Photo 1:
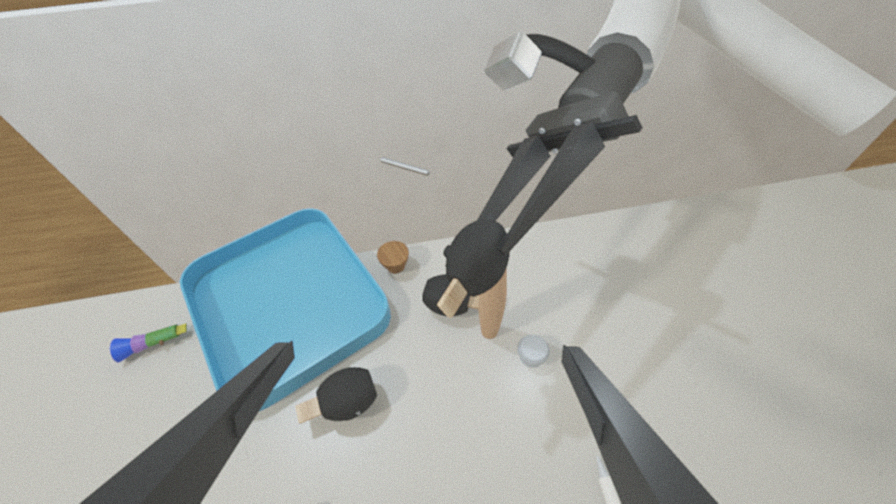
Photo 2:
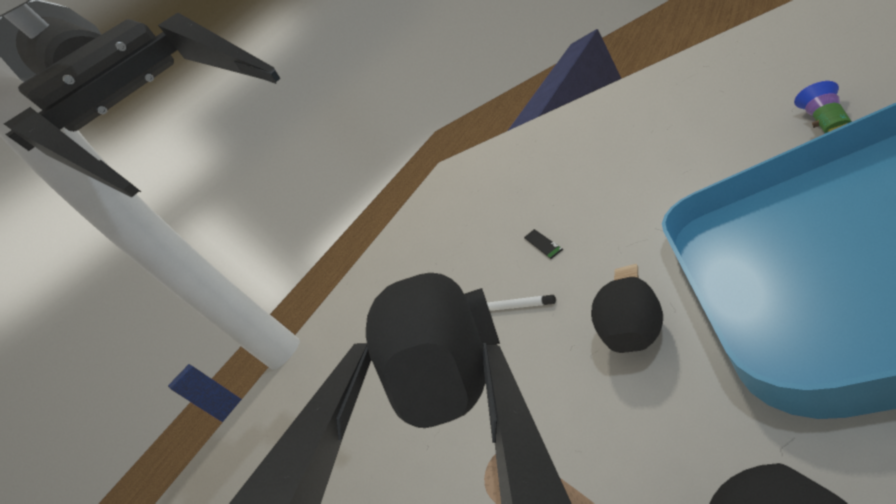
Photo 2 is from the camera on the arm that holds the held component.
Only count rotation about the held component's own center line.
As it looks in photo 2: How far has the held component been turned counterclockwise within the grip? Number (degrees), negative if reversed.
18
